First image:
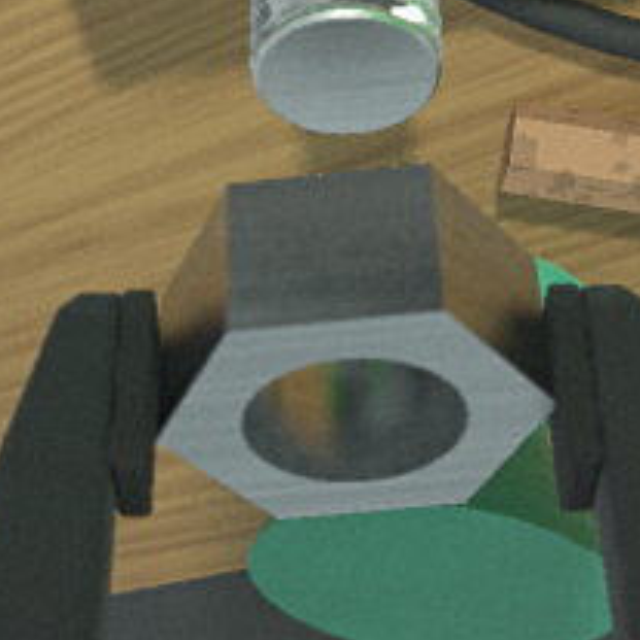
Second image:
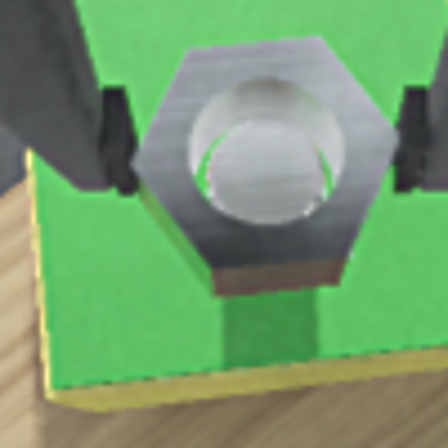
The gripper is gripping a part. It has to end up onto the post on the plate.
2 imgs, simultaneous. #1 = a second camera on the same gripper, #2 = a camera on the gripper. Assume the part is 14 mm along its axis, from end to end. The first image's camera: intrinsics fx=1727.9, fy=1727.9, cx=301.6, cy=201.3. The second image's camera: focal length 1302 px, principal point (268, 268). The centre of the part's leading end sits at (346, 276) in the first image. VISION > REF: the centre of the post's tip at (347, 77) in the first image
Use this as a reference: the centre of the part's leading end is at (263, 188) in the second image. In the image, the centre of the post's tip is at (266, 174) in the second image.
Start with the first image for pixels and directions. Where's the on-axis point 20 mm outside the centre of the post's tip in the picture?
(353, 283)
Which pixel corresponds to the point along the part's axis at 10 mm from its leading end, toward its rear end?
(352, 382)
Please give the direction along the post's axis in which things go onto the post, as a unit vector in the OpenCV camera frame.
[-0.01, -0.80, 0.59]
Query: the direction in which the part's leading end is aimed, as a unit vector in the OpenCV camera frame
[-0.03, -0.77, 0.64]
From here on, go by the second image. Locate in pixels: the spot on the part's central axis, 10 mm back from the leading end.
(265, 161)
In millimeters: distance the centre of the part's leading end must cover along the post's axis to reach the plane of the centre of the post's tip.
15.4 mm
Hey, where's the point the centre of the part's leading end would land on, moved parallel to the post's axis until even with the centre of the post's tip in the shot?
(263, 217)
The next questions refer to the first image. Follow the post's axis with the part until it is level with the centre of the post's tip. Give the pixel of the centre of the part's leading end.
(342, 123)
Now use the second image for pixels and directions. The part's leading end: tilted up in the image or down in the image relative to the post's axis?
down
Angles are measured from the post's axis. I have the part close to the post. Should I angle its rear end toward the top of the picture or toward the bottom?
Bottom
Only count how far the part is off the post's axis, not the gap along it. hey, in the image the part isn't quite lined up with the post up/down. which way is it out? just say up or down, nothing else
down
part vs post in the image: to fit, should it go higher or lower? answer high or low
high
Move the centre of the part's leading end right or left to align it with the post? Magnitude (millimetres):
right, 0.3 mm
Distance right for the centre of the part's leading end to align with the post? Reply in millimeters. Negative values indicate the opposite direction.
+0.3
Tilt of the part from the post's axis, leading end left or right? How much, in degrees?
left, 1°
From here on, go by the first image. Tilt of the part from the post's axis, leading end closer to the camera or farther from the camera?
farther
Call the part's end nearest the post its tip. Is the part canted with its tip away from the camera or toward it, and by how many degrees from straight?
Tip away from the camera, 4°
